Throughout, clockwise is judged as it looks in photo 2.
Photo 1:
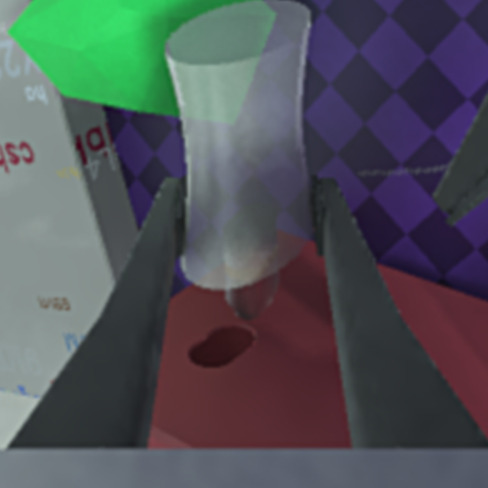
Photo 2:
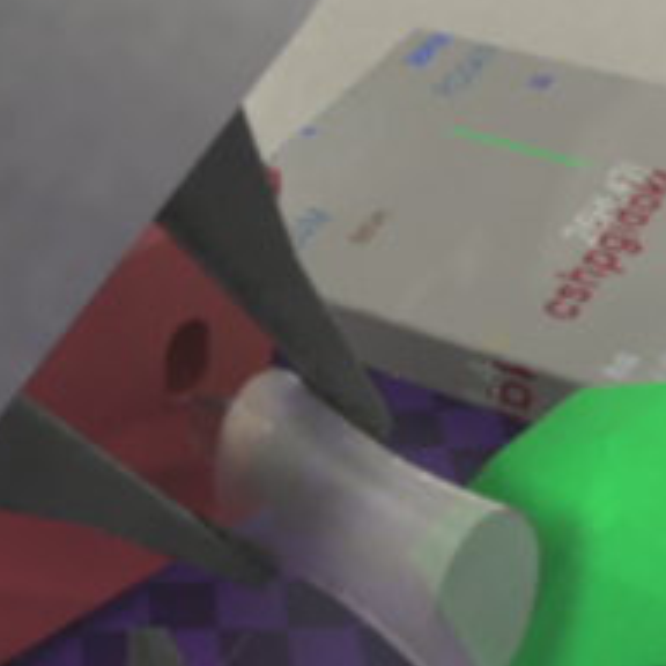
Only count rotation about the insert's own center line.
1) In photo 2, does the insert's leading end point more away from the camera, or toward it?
Away

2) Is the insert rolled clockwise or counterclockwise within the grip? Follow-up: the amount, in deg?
Clockwise, 26°

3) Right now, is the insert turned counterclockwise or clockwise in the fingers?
Clockwise
